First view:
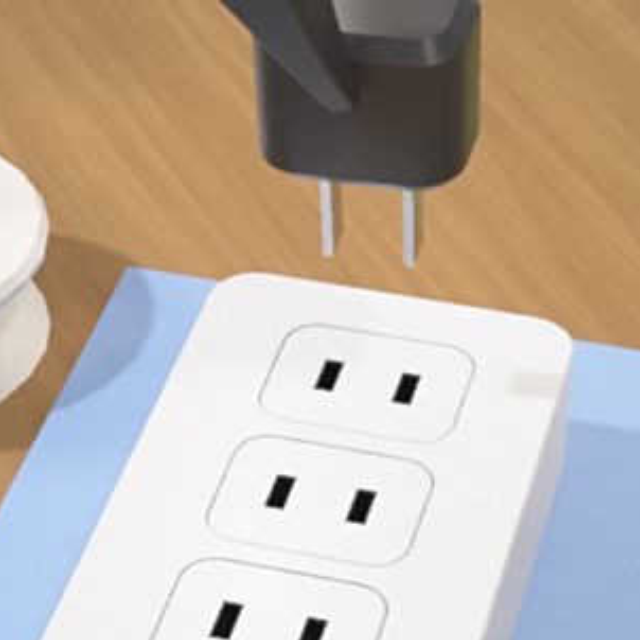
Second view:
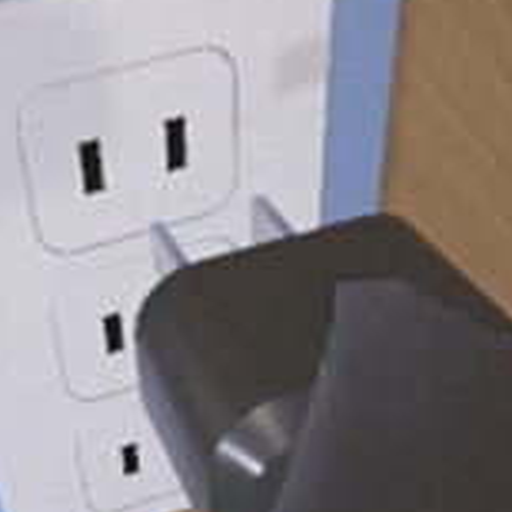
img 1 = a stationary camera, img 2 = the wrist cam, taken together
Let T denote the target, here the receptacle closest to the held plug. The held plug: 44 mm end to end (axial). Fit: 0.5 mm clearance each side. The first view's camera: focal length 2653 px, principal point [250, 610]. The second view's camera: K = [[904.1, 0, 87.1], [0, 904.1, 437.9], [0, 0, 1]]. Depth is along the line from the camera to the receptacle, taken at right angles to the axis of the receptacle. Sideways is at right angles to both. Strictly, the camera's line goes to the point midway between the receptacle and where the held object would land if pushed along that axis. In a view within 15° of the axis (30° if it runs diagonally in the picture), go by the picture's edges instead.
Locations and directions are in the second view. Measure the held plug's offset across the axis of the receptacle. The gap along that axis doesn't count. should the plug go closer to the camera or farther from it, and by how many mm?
farther from the camera, 1 mm
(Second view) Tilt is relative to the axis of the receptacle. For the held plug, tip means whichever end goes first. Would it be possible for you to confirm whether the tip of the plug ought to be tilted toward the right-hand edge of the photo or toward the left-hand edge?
It ought to be tilted toward the left-hand edge.
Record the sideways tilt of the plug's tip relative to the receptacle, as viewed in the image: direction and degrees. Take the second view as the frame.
Right, 3°
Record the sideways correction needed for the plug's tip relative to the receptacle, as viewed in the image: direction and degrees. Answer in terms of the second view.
Left, 3°
